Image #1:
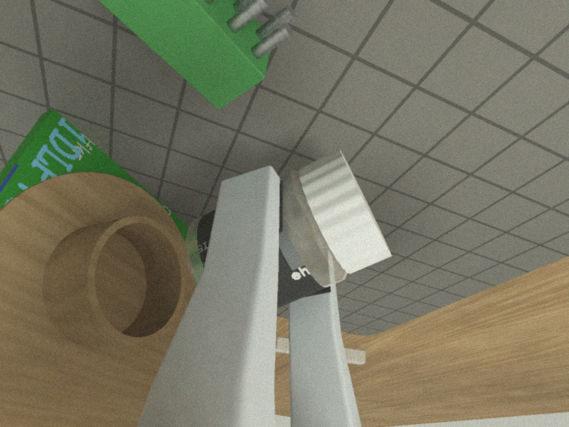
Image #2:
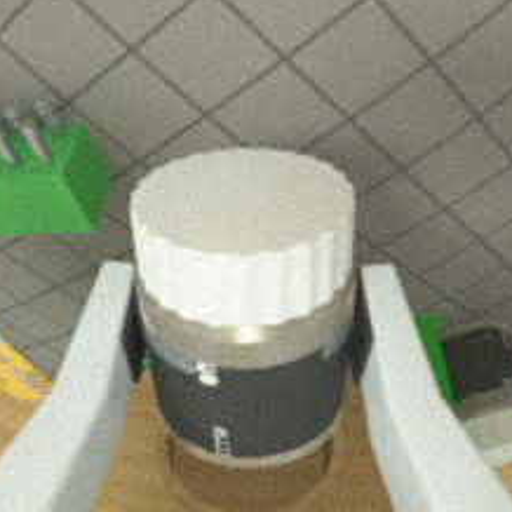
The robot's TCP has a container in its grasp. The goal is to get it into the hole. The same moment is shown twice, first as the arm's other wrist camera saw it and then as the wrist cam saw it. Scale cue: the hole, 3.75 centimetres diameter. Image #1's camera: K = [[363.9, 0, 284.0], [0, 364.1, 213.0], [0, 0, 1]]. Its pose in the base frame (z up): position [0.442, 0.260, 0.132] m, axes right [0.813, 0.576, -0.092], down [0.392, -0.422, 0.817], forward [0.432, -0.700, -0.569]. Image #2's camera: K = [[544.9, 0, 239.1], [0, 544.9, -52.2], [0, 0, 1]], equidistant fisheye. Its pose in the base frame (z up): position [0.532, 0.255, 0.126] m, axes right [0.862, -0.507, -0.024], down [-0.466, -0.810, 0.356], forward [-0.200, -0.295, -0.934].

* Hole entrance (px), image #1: [144, 278]
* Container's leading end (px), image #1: [216, 271]
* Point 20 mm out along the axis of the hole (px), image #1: [192, 271]
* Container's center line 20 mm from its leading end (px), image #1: [274, 244]
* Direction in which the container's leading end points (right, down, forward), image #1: [-0.87, 0.43, 0.23]
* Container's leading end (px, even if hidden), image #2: [251, 404]
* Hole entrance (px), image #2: [249, 441]
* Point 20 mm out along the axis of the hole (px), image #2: [250, 415]
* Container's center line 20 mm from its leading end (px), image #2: [248, 333]
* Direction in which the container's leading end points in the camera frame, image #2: [0.04, 1.00, 0.06]
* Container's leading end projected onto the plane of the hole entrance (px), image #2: [249, 445]
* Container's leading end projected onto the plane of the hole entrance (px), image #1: [143, 280]
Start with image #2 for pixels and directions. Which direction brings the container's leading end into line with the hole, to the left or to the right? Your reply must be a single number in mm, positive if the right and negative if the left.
0.0
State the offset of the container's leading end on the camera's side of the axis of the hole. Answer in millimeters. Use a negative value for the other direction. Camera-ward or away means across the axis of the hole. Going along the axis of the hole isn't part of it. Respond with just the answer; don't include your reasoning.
+1.0
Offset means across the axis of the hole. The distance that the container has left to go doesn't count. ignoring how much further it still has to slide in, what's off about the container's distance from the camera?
it's too close
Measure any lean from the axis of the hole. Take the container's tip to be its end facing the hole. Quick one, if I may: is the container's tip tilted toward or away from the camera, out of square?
Toward
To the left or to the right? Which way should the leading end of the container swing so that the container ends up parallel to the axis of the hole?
Left
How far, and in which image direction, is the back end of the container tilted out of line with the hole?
2.8° to the left
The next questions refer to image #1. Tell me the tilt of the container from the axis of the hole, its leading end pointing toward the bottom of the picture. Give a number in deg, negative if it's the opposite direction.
+16.3
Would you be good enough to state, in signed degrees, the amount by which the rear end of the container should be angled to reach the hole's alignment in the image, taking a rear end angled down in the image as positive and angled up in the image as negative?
+16.3°
